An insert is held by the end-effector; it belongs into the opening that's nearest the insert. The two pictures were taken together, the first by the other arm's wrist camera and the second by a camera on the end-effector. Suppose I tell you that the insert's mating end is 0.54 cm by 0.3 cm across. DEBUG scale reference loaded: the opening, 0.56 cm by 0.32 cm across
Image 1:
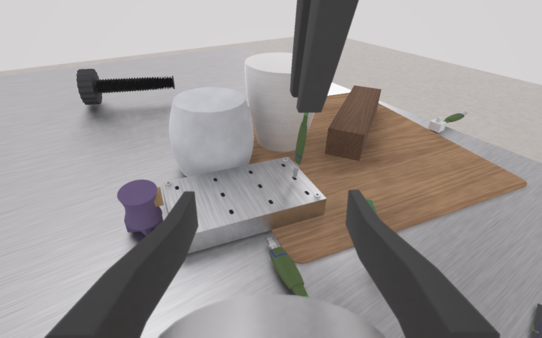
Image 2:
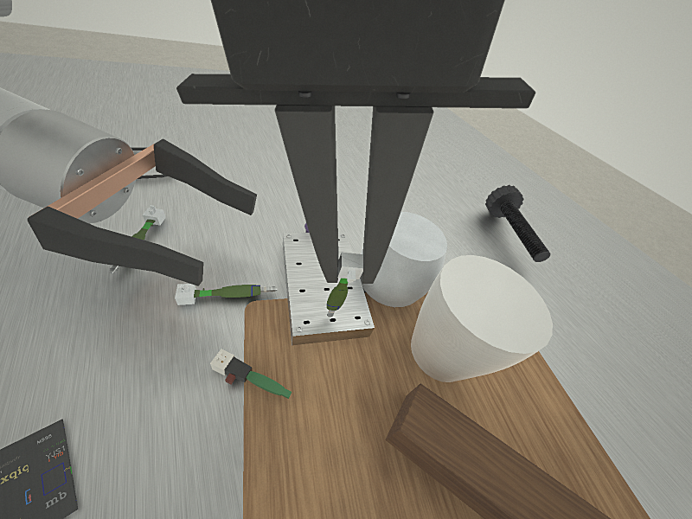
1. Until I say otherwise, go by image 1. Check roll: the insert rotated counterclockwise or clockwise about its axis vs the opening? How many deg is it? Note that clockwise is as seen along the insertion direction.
Unclear from this view: somewhere between 36° clockwise and 3° counterclockwise. A closer look or another angle would help.

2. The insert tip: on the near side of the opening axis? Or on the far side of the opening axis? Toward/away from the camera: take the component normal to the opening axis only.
Near side

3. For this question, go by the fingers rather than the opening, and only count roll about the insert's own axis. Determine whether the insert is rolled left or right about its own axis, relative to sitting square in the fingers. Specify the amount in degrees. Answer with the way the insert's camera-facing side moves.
Hard to tell from this view: somewhere between 27° left and 11° right. I'd look again from closer, or from another side.
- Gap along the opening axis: 4.0 mm

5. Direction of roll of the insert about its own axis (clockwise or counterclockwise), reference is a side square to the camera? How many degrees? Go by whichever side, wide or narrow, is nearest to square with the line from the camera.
Hard to tell from this view: probably between 32° clockwise and 35° counterclockwise. I'd look again from closer, or from another side.
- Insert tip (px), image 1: (294, 176)
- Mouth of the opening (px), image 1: (294, 178)
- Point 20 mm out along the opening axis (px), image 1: (296, 158)

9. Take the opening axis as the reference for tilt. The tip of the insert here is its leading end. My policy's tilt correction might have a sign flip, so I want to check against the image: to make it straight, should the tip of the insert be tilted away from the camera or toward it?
The tip should be tilted away from the camera.

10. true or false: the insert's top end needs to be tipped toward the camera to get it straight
true

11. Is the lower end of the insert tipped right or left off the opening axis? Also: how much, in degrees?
5° left

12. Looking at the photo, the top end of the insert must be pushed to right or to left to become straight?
left
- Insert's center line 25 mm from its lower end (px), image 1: (299, 151)
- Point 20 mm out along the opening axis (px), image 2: (336, 307)
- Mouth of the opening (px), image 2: (332, 320)
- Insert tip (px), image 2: (329, 316)
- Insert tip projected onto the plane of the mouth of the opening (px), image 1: (294, 180)
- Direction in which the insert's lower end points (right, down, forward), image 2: [-0.22, 0.57, 0.79]
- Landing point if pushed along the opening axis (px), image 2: (328, 318)
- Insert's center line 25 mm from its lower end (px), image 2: (335, 302)
